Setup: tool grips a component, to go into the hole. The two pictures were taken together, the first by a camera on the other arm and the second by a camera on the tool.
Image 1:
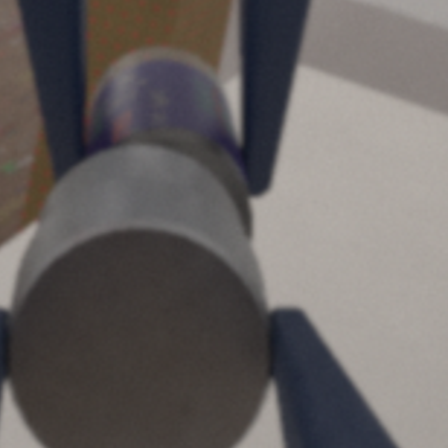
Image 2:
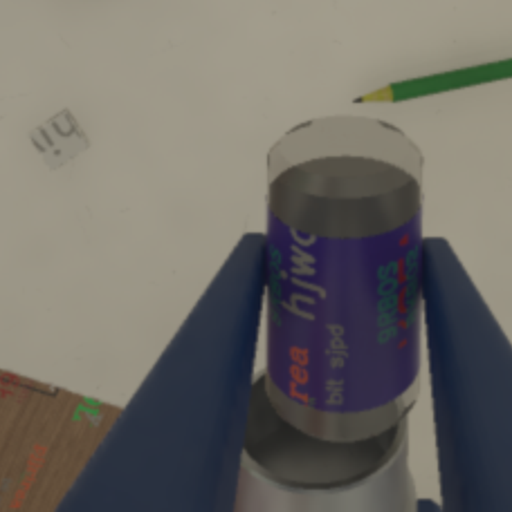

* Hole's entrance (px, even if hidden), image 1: (139, 249)
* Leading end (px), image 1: (167, 232)
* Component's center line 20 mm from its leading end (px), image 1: (163, 166)
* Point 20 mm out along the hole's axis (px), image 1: (139, 180)
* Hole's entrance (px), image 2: (317, 415)
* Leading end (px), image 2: (343, 390)
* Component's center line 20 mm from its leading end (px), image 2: (344, 267)
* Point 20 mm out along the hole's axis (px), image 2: (319, 292)
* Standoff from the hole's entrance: 4.2 mm
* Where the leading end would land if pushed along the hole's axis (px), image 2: (342, 416)
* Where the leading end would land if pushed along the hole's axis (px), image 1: (168, 248)
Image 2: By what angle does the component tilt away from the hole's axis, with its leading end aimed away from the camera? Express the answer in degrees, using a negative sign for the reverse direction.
0
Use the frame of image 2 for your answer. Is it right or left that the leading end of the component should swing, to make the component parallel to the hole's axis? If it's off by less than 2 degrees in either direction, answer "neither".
neither
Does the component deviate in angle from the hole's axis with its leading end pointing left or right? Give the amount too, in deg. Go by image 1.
1 degree right
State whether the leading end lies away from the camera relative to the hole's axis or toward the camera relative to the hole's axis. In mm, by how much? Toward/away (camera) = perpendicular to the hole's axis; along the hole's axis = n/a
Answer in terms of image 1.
0.1 mm toward
